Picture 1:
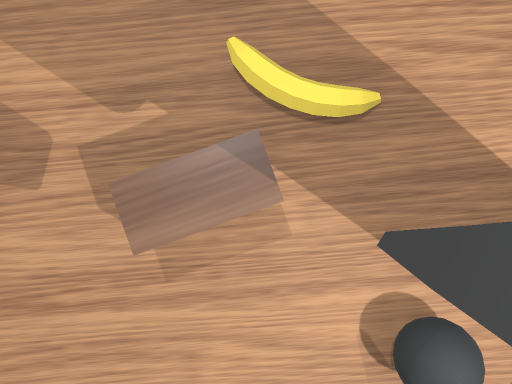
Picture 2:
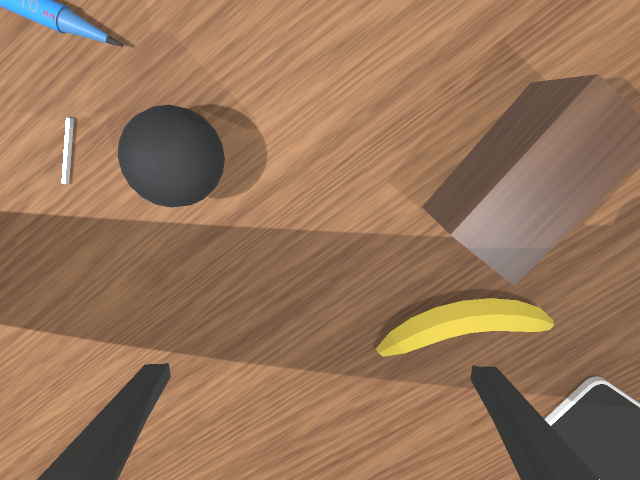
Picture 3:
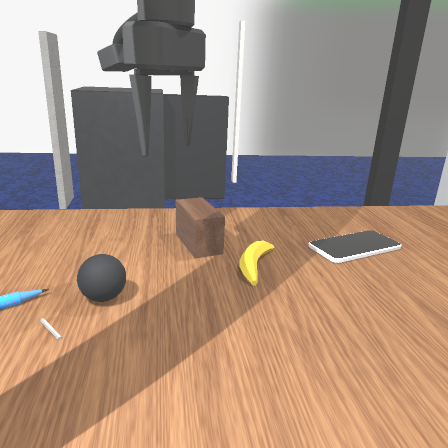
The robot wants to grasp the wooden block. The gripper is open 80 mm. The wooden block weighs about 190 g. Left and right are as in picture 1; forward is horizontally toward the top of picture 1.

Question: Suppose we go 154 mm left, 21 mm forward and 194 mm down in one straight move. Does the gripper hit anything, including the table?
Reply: Yes
